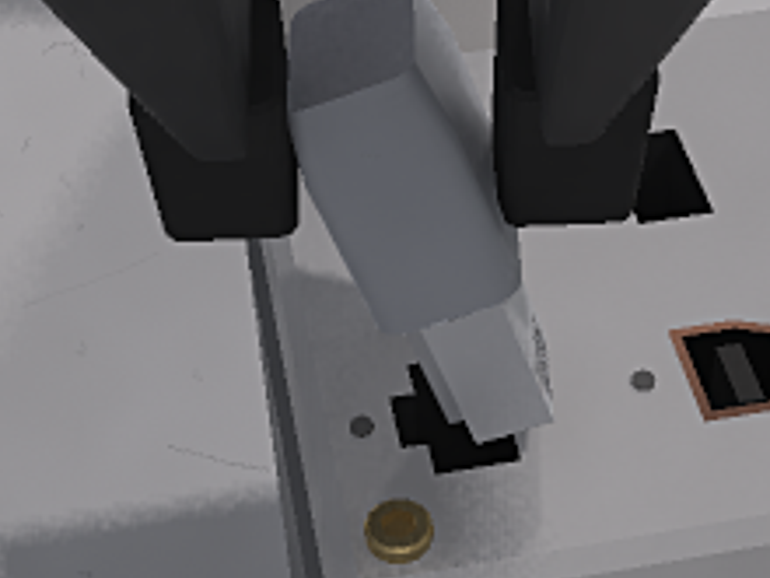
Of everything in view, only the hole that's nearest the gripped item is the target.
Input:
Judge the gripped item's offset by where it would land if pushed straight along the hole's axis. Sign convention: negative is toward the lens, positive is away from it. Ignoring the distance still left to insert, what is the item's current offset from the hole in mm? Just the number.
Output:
1
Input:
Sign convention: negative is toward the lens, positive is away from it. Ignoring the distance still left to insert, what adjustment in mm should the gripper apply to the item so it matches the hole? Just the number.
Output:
-1
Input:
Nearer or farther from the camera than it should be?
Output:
farther
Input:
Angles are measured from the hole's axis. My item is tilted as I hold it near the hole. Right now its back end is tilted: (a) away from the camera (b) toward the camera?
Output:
a
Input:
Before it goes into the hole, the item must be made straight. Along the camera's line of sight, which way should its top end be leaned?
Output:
Toward the camera
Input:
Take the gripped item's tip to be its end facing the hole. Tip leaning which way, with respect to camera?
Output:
Toward the camera.
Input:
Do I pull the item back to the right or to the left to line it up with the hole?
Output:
left
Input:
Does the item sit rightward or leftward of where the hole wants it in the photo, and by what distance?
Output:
Rightward, 4 mm
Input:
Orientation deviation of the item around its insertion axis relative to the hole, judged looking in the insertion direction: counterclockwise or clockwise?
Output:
clockwise
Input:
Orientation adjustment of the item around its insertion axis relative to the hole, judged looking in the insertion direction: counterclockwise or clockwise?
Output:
counterclockwise
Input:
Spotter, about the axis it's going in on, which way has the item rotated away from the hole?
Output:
Clockwise
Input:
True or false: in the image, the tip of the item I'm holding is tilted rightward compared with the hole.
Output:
True
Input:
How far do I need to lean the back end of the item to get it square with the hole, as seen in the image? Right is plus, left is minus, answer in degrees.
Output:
20.1°
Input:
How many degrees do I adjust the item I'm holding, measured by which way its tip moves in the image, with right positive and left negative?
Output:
-20.1°
